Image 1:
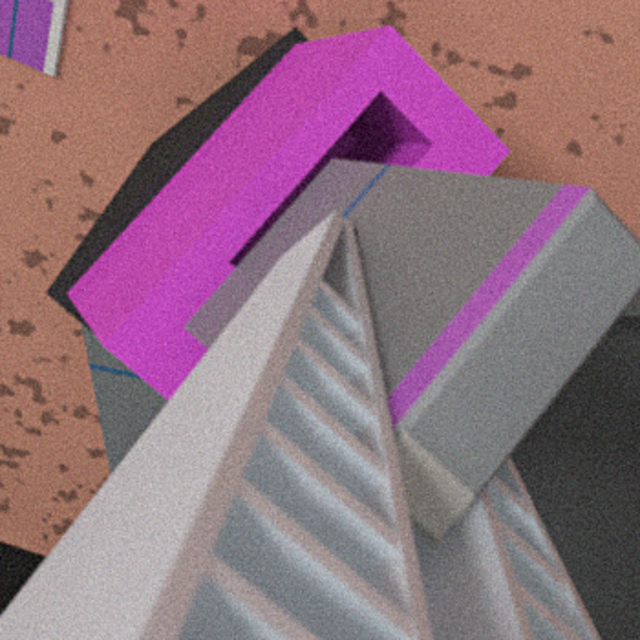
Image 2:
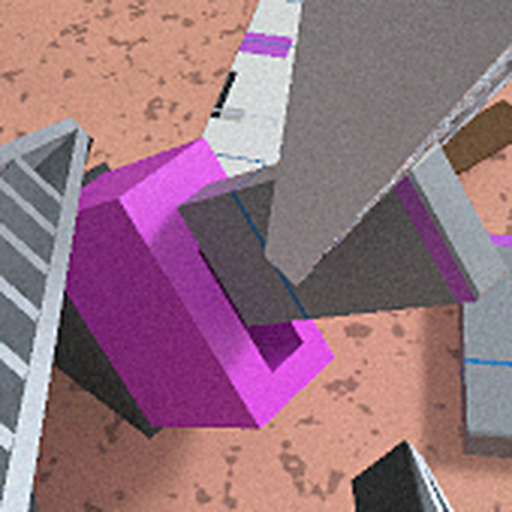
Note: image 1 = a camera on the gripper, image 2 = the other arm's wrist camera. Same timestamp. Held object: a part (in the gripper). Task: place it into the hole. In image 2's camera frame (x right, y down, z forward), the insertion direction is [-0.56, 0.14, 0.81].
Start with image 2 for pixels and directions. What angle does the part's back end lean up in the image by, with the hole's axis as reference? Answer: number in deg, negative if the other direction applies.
0
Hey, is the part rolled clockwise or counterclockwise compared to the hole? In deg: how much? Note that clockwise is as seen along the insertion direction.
0°
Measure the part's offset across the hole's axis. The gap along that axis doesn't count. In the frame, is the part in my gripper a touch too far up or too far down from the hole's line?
up
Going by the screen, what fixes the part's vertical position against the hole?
Bring it lower
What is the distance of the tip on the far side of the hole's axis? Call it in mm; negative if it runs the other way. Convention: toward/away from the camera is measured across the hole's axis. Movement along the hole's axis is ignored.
-5
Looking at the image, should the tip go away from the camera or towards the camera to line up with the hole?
away
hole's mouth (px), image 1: (334, 201)
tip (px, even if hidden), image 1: (283, 263)
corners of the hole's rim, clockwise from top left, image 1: (380, 90), (433, 144), (287, 314), (228, 262)
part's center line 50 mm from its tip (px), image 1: (412, 320)
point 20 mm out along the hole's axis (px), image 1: (381, 212)
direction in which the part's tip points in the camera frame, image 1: [-0.35, -0.05, 0.94]
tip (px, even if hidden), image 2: (225, 255)
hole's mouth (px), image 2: (251, 297)
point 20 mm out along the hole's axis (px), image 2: (303, 290)
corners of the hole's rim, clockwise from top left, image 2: (197, 250), (232, 222), (303, 343), (271, 372)
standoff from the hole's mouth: 0 mm
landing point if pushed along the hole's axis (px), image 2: (225, 255)
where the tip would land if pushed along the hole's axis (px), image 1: (282, 263)
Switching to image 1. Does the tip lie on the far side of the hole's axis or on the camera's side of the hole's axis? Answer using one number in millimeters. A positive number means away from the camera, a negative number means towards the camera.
-5
